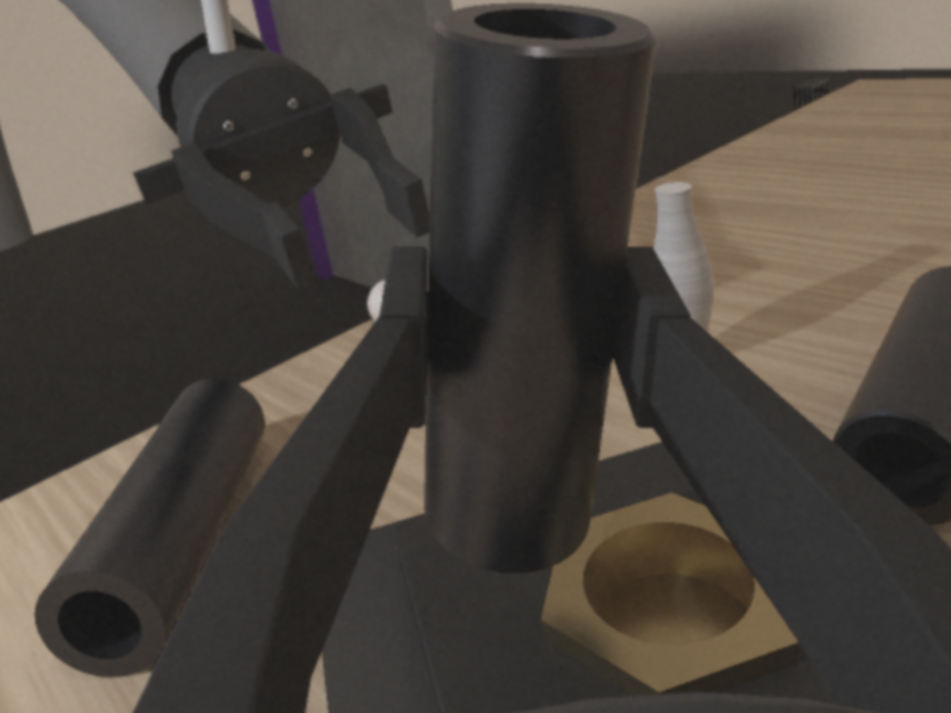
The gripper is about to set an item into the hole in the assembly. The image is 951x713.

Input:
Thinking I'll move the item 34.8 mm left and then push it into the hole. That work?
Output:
No. That move goes the wrong way. Swing the item's back end 12° left and 7° farther from the camera, pivoting on its tip. Move the item 34.8 mm right. Then slide it straight in.

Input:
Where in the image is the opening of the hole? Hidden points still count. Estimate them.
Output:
(666, 577)

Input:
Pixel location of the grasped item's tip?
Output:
(506, 505)

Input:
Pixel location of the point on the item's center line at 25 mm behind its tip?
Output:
(513, 420)

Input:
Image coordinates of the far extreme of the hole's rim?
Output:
(651, 522)

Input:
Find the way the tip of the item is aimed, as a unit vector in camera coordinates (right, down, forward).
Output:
[-0.03, 0.91, 0.42]

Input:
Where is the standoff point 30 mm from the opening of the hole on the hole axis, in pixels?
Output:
(653, 471)

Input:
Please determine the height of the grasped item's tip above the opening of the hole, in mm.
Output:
25.7

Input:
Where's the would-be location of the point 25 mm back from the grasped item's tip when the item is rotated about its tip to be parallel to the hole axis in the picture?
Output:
(489, 413)

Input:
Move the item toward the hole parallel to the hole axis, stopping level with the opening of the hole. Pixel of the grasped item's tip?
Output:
(522, 593)

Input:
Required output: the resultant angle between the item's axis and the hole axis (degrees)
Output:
14
